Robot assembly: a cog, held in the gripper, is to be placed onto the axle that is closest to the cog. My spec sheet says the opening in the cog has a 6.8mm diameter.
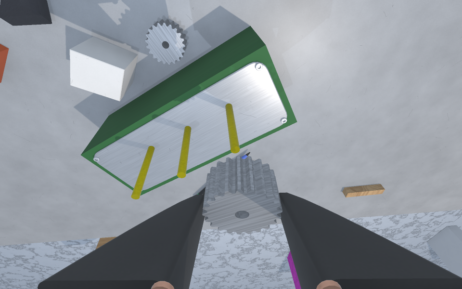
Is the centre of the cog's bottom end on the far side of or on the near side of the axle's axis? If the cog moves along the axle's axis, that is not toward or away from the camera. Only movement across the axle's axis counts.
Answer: near side
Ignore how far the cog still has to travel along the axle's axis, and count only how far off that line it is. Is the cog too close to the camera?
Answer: Yes.
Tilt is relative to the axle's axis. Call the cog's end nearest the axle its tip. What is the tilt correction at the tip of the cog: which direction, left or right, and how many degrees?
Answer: Left, 5°
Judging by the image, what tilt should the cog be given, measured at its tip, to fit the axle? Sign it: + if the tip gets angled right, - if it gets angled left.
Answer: -5°
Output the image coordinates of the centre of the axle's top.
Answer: (235, 149)
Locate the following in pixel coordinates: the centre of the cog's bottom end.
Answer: (240, 180)
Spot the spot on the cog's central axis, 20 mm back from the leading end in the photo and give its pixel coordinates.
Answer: (242, 212)
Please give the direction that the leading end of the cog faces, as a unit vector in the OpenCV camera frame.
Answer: [0.01, -0.64, 0.77]
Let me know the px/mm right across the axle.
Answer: 1.5
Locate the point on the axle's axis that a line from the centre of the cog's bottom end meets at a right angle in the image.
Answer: (240, 185)
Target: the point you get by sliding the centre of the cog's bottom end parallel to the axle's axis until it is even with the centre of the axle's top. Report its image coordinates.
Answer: (235, 144)
